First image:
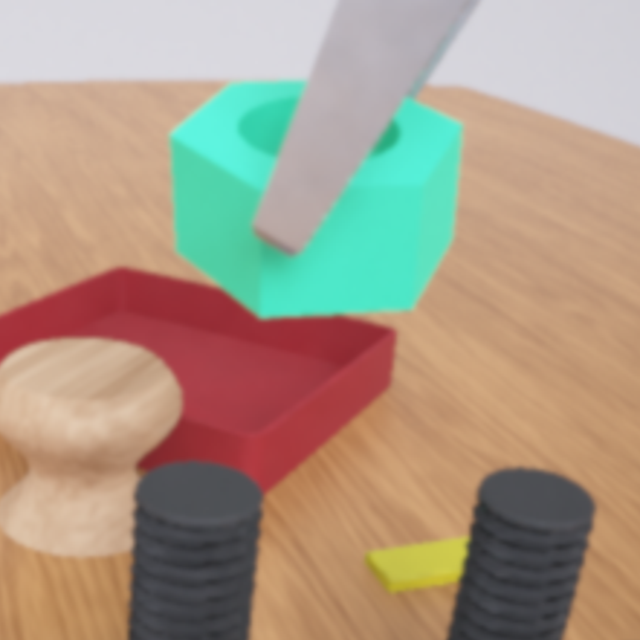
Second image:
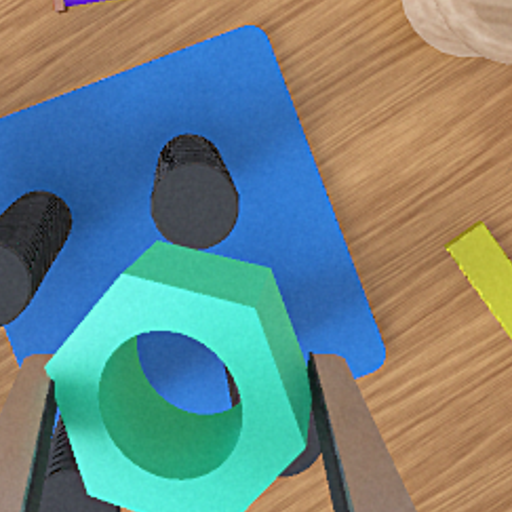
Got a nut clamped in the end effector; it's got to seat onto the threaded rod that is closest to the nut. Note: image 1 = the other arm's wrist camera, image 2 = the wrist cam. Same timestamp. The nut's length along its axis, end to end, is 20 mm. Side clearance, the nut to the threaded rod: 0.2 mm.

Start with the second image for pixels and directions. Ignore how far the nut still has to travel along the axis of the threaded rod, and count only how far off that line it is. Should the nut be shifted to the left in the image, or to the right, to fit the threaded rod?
It should be shifted to the right.

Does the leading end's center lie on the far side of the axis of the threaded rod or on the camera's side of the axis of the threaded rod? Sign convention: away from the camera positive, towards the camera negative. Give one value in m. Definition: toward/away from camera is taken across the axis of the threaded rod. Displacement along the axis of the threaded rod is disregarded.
0.017

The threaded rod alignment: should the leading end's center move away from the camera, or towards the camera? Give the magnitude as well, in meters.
0.017 m towards

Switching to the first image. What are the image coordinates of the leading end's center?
(316, 246)

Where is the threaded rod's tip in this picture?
(199, 488)

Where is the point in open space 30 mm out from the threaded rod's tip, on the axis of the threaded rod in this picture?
(208, 329)

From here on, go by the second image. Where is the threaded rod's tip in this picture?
(195, 207)

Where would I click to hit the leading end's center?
(197, 350)

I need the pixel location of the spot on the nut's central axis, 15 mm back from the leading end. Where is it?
(177, 388)

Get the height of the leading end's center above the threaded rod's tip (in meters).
0.047

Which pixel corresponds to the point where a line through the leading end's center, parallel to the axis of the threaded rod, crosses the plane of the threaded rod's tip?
(191, 272)

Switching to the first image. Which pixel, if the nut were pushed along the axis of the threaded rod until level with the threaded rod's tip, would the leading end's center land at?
(291, 510)

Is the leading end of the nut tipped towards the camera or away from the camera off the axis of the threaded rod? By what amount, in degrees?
15° away

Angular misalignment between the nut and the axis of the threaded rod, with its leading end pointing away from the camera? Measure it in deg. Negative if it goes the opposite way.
15
